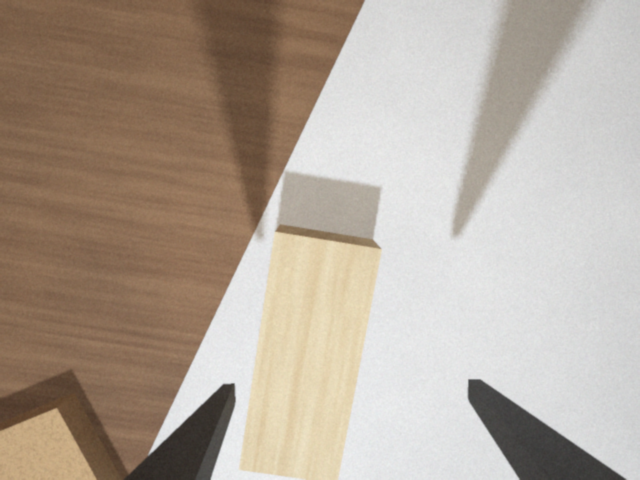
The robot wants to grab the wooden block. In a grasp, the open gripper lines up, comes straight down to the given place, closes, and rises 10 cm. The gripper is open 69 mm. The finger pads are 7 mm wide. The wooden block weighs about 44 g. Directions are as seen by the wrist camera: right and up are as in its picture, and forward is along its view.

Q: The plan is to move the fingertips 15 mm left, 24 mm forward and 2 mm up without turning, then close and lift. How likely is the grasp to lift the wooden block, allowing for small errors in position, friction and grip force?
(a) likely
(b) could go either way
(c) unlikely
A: b

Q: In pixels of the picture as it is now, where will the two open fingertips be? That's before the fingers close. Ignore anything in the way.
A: (205, 362) and (401, 359)

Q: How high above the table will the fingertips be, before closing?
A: 23 mm
